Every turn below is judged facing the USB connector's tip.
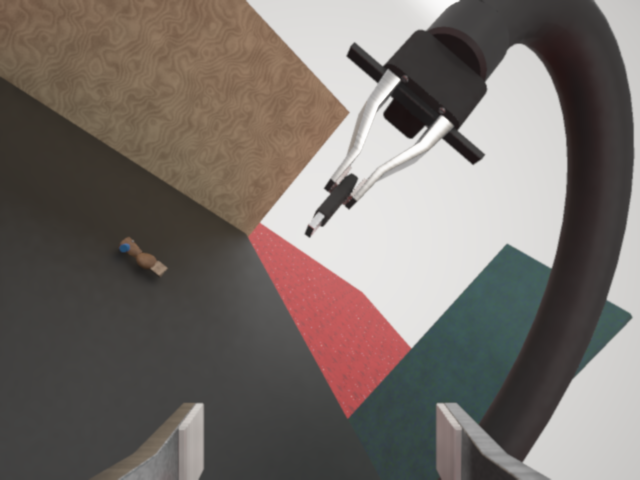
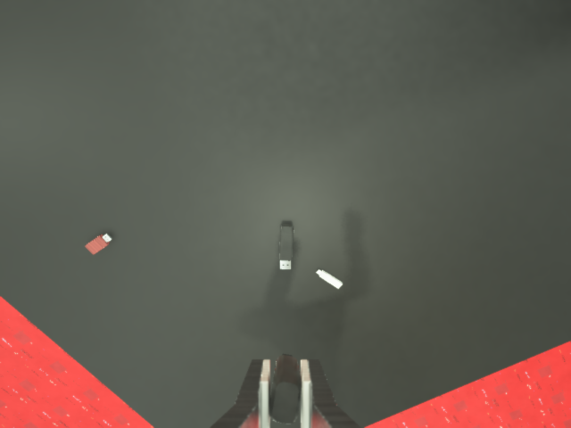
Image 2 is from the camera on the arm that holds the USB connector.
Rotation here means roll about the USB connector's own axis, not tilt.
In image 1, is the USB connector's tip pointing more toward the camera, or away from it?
toward
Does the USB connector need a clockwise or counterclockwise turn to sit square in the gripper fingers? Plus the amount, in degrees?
clockwise, 8.9°
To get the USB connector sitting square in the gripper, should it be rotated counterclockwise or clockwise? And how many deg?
clockwise, 8.9°
